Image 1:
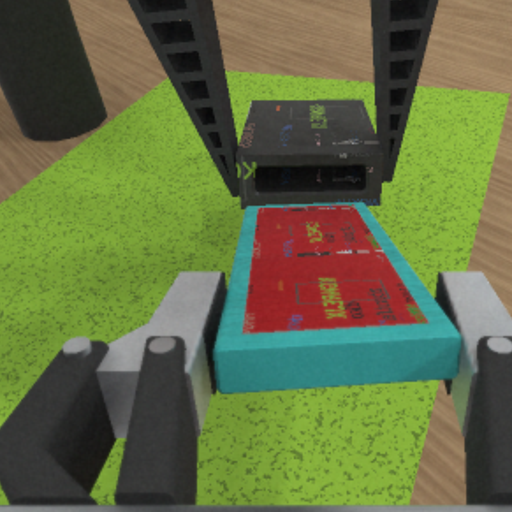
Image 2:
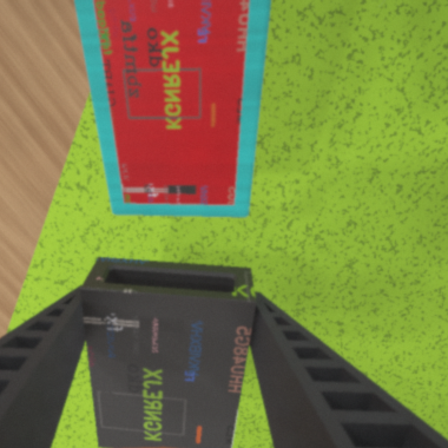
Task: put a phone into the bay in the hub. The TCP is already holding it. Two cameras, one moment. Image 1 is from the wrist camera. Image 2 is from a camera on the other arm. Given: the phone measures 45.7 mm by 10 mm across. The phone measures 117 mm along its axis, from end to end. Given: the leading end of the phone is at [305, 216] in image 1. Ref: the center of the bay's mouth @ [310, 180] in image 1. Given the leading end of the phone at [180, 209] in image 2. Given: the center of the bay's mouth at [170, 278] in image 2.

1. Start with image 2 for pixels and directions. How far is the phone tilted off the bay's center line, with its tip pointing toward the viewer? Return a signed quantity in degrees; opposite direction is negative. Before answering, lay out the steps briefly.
If it were straight, the phone would be seen about 69° from end-on
It's seen about 57° from end-on
Its rear end leans 69 - 57 = 12° toward the viewer, so its tip points away from the viewer
Answer: -12
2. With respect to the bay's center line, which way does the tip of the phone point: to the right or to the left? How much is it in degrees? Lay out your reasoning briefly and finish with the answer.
Tip at [180, 209]
50 mm back along its center line: [174, 39]
If it were straight, that would be at [186, 35]
The difference has a component of 12.7 px to the left
At about 3.8 px/mm, that's 12.7 / 3.8 = 3.3 mm
Its rear end leans asin(3.3 / 50) = 4° that way, so its tip points to the right
Answer: right, 4°
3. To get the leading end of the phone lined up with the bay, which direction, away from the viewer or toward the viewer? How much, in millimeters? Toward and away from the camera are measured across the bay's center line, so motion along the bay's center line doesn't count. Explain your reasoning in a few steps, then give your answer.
Image 2: tip at [180, 209], bay at [170, 278]
Image 1: tip at [305, 216], bay at [310, 180]
Let g be the gap along the axis, d the offset away from image 2's camera, and s the offset to the right in image 2
s ≈ 2.8 mm
In image 2 it looks 23.6 mm out along the axis: 0.86 g + 0.51 d - 0.01 s = 23.6
In image 1 it looks 13.6 mm out along the axis: 0.38 g + 0.92 d + 0.05 s = 13.6
Solving: g = 24.9 mm, d = 4.3 mm
Answer: toward, 4.3 mm
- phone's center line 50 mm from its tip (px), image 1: [314, 255]
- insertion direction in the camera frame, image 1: [-0.05, -0.51, 0.86]
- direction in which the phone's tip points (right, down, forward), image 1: [-0.10, -0.31, 0.94]
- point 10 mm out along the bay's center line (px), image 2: [170, 253]
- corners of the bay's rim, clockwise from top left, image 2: [110, 265], [234, 275], [235, 291], [102, 281]
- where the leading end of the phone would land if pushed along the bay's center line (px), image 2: [177, 272]
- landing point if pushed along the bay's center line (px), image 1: [305, 190]
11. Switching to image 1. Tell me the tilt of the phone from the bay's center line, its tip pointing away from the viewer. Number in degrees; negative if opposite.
12
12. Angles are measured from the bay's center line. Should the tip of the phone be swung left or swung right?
It should be swung right.
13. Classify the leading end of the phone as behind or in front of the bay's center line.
behind
